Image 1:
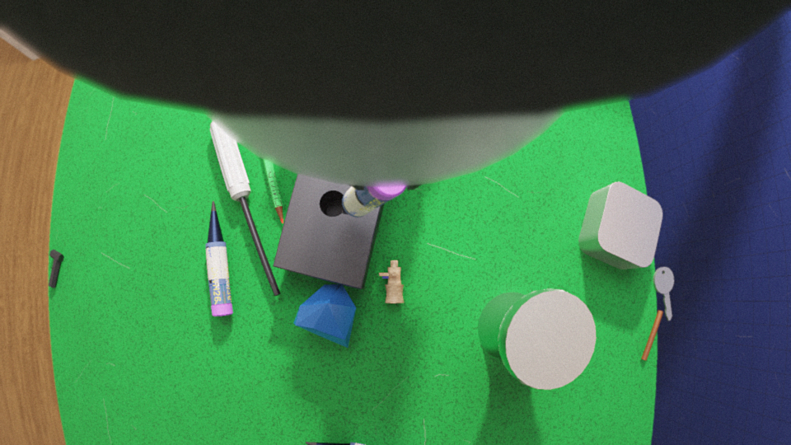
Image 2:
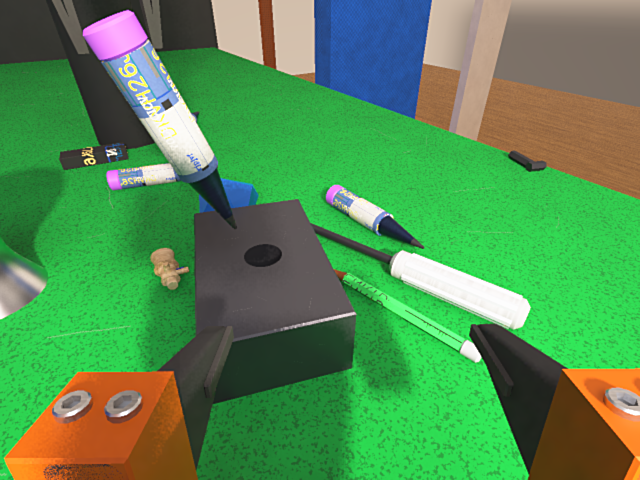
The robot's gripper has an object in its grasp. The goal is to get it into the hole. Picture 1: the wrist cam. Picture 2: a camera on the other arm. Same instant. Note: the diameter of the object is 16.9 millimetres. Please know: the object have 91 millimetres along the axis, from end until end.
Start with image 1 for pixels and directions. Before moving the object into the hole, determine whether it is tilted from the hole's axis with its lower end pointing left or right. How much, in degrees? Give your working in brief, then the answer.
Lower end at (343, 212)
50 mm back along its center line: (364, 196)
If it were straight, that would be at (333, 196)
The difference has a component of 30.5 px right
At about 1.9 px/mm, that's 30.5 / 1.9 = 16.1 mm
Its top leans asin(16.1 / 50) = 19° that way, so its lower end points left
Answer: 19° left
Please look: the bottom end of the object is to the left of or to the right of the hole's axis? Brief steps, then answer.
Lower end at (343, 212), hole at (332, 203)
Gap along the axis ≈ 13.9 mm
Pushed straight in, it lands at (345, 216)
Its miss has a component of 13.2 px right
Scale that way ≈ 1.45 px/mm
Offset = 13.2 / 1.45 = 9.1 mm
Answer: Right
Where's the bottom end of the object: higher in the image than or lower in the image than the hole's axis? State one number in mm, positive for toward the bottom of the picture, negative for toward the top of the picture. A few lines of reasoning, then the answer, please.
Lower end at (343, 212), hole at (332, 203)
Gap along the axis ≈ 13.9 mm
Pushed straight in, it lands at (345, 216)
Its miss has a component of 12.7 px toward the bottom of the picture
Scale that way ≈ 1.44 px/mm
Offset = 12.7 / 1.44 = 8.8 mm
Answer: 8.8
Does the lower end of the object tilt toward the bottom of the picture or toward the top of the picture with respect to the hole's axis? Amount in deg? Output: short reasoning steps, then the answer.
Lower end at (343, 212)
50 mm back along its center line: (364, 196)
If it were straight, that would be at (333, 196)
The difference has a component of 0.3 px toward the top of the picture
At about 1.86 px/mm, that's 0.3 / 1.86 = 0.2 mm
Its top leans asin(0.2 / 50) = 0° that way
Answer: 0°
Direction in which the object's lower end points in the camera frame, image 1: [-0.34, 0.14, 0.93]
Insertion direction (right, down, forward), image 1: [-0.02, 0.15, 0.99]
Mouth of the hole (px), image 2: (263, 255)
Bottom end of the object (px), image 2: (235, 228)
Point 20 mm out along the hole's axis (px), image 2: (259, 220)
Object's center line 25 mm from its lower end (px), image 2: (210, 187)
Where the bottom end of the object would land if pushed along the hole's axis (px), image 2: (239, 251)
